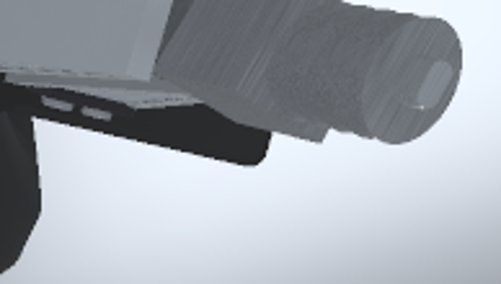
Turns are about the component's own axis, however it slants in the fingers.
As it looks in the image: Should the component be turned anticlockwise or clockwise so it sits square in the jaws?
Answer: anticlockwise

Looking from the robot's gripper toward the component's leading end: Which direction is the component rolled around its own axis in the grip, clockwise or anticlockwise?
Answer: anticlockwise
